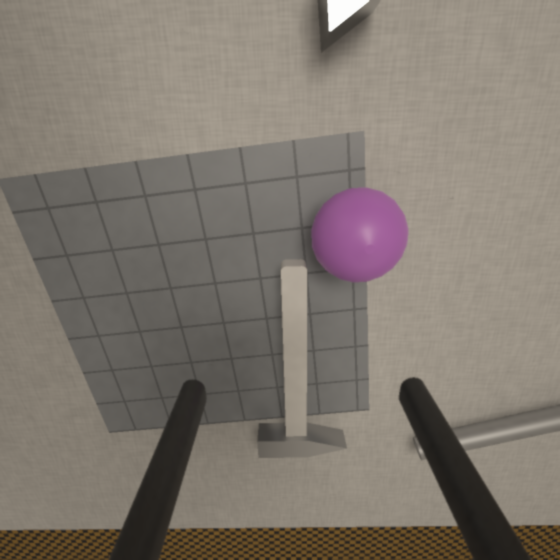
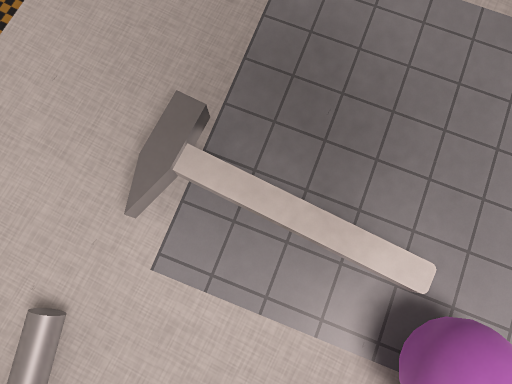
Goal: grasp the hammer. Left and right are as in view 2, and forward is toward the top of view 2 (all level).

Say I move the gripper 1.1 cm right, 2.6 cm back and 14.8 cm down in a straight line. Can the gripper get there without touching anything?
No
